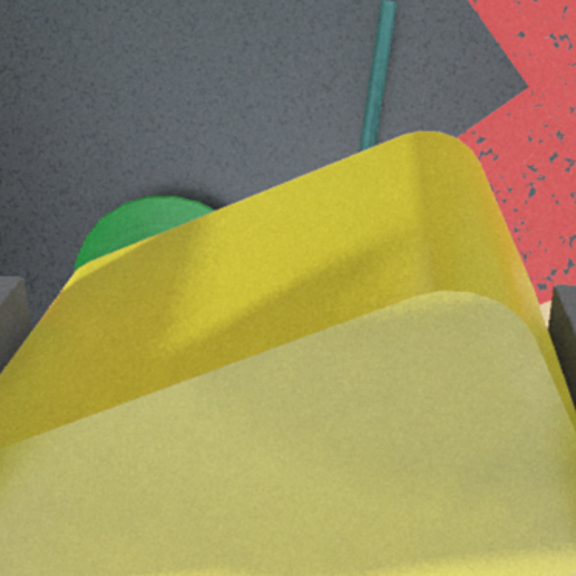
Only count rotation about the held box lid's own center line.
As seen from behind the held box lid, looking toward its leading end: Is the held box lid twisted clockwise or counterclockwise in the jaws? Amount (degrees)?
Counterclockwise, 25.5°
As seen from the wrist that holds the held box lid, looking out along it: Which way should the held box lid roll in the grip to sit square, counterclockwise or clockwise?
Clockwise
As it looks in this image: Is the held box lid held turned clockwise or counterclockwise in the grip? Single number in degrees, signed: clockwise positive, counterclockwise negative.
-25.5
